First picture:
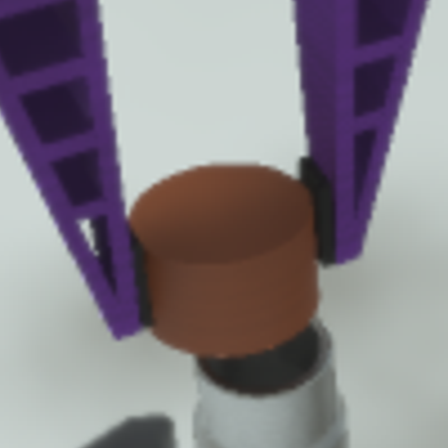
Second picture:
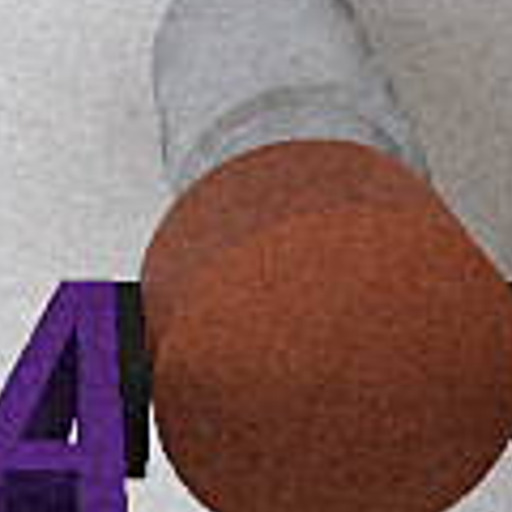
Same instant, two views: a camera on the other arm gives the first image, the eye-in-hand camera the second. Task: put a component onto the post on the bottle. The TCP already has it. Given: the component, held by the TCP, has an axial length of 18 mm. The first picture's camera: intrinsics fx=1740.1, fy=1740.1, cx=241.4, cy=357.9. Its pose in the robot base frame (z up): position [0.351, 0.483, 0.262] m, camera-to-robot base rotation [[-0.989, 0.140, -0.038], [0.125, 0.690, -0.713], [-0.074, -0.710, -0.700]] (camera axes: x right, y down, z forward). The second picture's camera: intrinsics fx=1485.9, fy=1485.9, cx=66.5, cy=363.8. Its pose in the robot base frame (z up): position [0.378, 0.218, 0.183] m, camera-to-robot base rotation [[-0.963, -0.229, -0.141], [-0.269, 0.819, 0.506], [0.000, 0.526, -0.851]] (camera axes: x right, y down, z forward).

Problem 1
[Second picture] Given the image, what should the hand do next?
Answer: Tilt the component's back end 4° left and 6° farther from the camera, pivoting on its leading end. Move the component 2.4 mm right and 4.4 mm farther from the camera. Then slide it straight on.
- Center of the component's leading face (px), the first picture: (231,303)
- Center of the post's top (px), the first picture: (263,347)
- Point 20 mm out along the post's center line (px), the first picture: (254,257)
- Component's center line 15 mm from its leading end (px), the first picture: (221,227)
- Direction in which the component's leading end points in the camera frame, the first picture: [0.09, 0.79, 0.61]
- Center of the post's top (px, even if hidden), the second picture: (324,283)
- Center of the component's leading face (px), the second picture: (301,297)
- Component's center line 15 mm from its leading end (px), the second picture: (333,370)
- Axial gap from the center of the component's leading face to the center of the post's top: 8.7 mm
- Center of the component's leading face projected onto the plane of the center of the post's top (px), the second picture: (288,252)
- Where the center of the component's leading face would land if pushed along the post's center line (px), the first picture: (235,341)
